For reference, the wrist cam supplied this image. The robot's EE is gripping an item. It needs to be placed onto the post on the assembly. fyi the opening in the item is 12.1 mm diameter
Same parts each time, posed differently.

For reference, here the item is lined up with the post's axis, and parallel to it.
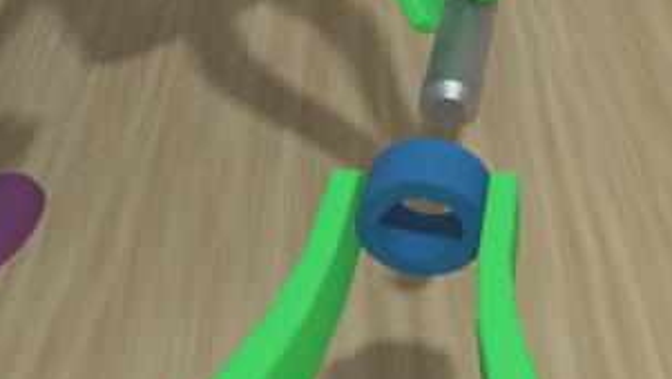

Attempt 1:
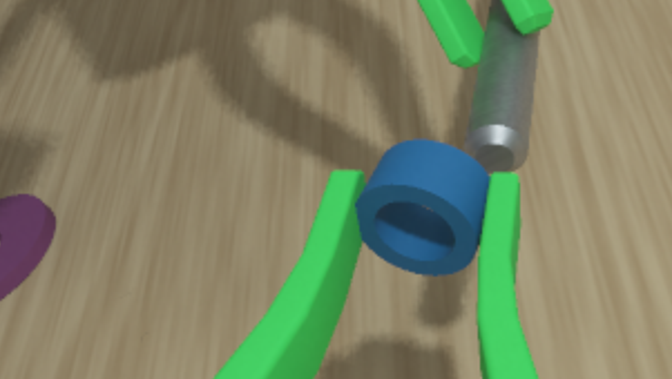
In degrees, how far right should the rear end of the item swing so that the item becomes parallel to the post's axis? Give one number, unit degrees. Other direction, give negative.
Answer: 11
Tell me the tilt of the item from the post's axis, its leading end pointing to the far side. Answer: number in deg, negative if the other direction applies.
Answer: -5
